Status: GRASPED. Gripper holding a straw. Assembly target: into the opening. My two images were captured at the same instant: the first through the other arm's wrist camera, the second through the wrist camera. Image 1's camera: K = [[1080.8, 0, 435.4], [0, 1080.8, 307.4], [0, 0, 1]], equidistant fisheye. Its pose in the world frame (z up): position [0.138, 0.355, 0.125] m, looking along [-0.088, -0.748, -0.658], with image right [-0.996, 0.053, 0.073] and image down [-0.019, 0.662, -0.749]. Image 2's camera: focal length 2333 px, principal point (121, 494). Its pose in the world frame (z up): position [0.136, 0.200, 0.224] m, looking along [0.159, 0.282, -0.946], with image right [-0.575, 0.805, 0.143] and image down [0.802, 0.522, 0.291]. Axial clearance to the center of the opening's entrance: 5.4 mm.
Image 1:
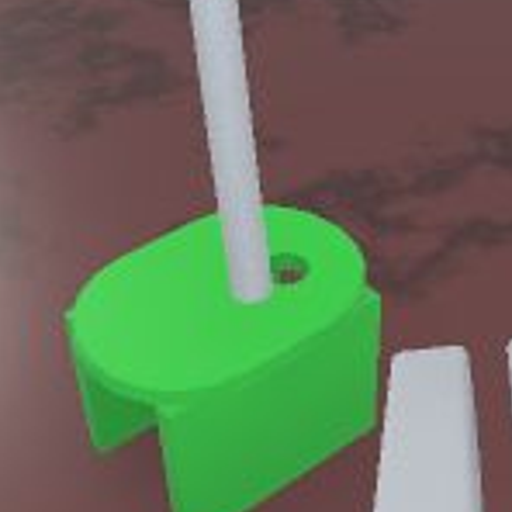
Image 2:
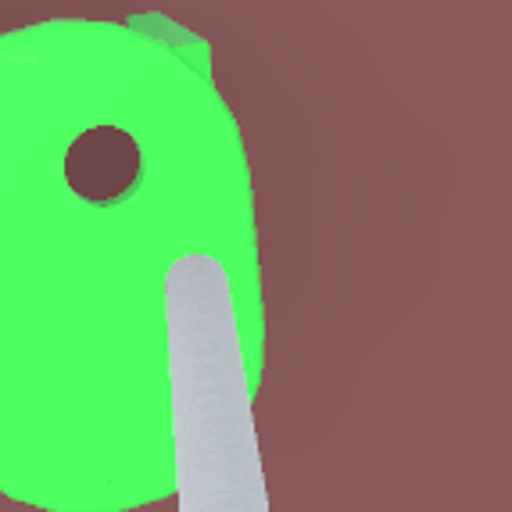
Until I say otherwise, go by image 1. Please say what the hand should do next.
Tilt the straw's tail end 5° right and 7° towards the camera, pivoting on its tip. Shift the straw 4 mm right and 11 mm away from the camera. Then guide it straight in.
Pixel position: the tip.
(252, 290)
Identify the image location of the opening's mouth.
(284, 268)
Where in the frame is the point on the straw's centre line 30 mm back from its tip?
(222, 72)
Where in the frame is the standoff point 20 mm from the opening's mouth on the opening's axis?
(282, 147)
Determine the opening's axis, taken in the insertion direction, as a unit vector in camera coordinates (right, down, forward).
[-0.07, 0.75, 0.66]
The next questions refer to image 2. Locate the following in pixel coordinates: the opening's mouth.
(104, 166)
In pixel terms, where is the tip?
(196, 285)
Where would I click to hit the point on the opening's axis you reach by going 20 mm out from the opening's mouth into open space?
(140, 207)
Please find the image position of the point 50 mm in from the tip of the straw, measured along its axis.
(217, 459)
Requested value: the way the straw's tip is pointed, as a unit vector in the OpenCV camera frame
[0.00, -0.30, 0.95]
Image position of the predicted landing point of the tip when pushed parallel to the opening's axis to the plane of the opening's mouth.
(185, 272)
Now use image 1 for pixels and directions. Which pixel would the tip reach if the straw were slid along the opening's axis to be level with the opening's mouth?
(254, 321)
